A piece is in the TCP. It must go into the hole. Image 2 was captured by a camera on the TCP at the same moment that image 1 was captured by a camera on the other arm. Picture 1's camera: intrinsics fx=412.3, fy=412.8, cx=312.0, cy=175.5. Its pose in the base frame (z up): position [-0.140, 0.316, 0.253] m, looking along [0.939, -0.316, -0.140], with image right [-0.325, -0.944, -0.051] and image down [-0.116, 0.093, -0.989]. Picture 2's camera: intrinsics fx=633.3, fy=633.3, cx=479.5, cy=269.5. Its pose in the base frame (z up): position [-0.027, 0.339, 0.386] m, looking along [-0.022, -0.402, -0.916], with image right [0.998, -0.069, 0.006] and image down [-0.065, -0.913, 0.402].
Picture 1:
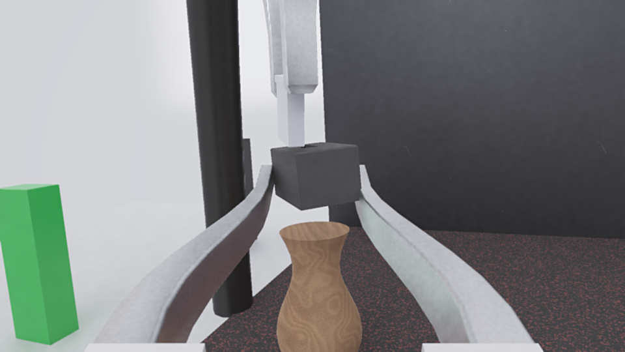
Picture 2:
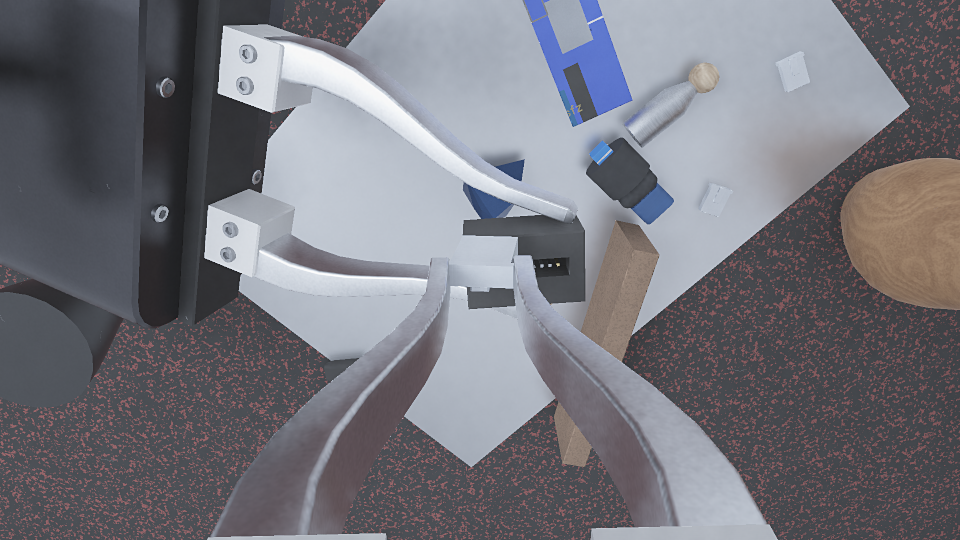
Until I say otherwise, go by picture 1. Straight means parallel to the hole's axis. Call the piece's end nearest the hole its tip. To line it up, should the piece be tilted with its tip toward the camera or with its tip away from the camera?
Tilt it 8.2° with its tip toward the camera.
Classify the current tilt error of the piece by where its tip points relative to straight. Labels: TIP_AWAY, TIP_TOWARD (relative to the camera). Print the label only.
TIP_AWAY
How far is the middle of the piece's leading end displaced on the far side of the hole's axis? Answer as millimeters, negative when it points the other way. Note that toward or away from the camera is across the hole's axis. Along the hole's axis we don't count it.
-14.0
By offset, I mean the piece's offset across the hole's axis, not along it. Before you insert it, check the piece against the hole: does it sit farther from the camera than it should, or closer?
Closer
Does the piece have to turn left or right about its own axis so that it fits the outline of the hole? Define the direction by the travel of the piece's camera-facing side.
right
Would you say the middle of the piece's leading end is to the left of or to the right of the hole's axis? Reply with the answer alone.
left
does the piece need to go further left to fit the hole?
no
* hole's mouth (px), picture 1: [304, 146]
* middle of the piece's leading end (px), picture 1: [290, 142]
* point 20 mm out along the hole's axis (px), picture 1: [297, 82]
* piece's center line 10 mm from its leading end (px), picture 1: [290, 107]
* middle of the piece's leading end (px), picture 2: [490, 244]
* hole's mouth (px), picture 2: [542, 268]
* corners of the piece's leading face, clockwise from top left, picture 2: [463, 234], [517, 236], [517, 254], [463, 252]
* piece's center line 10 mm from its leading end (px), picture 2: [484, 260]
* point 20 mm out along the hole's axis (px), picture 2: [552, 301]
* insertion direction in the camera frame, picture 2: [-0.01, -0.36, 0.93]
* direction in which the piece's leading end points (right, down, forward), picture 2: [0.15, -0.40, 0.91]
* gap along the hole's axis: 2.5 mm
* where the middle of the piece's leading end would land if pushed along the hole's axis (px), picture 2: [490, 241]
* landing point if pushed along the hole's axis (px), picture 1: [291, 151]
